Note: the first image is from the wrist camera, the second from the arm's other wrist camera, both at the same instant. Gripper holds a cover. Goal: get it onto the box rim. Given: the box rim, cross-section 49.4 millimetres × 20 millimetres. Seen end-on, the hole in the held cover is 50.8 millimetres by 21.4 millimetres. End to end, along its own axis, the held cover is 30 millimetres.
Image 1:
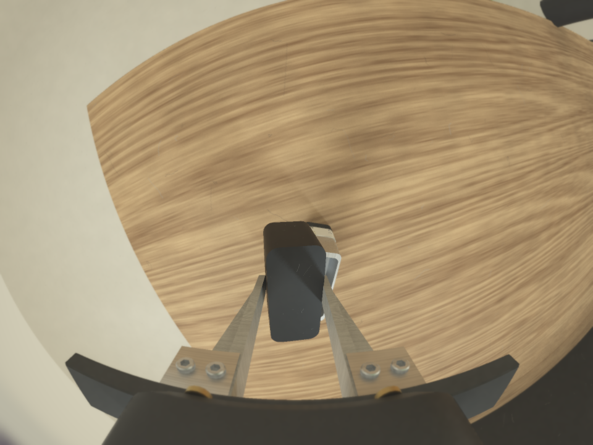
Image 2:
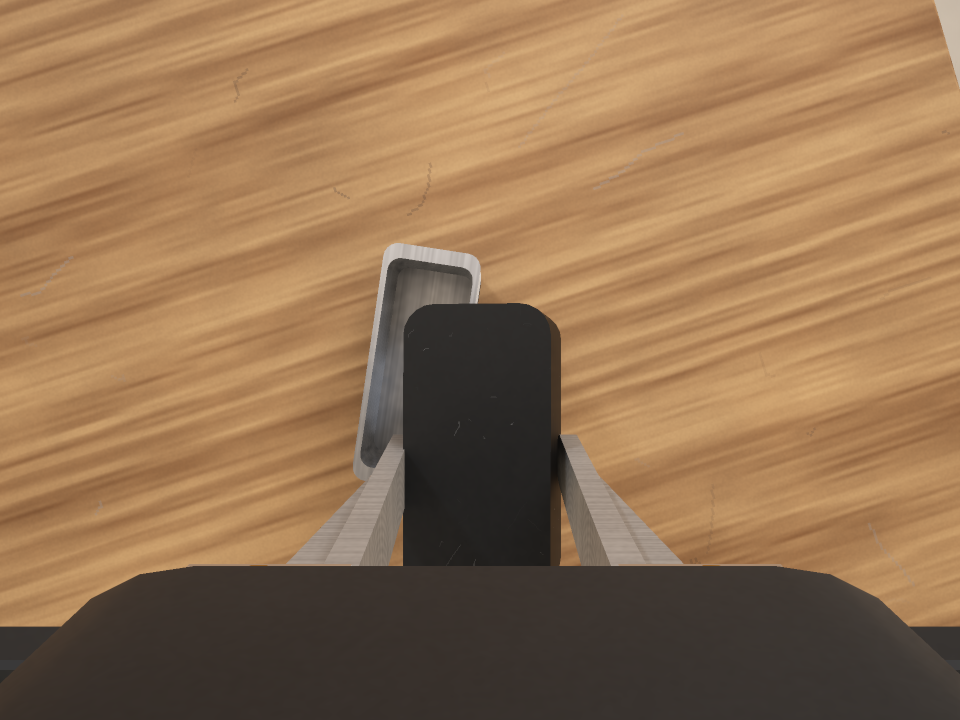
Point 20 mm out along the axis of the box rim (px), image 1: [318, 309]
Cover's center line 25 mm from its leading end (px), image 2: [480, 463]
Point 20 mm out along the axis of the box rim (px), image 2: [408, 372]
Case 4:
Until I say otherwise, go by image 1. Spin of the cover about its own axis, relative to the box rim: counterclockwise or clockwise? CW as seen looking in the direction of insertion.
Counterclockwise
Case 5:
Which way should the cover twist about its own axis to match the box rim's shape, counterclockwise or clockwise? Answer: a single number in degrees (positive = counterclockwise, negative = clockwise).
-9
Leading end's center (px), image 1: [287, 267]
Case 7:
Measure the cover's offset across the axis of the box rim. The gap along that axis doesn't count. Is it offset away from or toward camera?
Toward
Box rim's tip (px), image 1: [316, 288]
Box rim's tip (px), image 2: [416, 367]
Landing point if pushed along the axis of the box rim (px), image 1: [287, 265]
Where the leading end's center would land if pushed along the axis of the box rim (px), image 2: [499, 445]
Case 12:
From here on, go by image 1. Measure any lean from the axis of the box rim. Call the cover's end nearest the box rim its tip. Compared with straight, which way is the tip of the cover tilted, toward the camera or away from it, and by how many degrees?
Toward the camera, 2°
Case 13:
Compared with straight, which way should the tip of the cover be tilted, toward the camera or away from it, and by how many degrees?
Away from the camera, 2°
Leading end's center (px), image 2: [500, 447]
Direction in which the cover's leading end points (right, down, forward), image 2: [0.15, 0.00, 0.99]
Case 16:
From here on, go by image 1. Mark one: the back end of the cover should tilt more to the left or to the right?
left
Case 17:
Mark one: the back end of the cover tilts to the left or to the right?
right
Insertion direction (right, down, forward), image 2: [-0.02, -0.03, 1.00]
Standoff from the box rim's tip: 3.0 mm
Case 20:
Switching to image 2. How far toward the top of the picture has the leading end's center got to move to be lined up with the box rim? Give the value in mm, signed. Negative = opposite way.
16.0
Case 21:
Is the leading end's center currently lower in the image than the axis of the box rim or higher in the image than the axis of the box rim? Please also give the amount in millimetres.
Lower, 16.0 mm
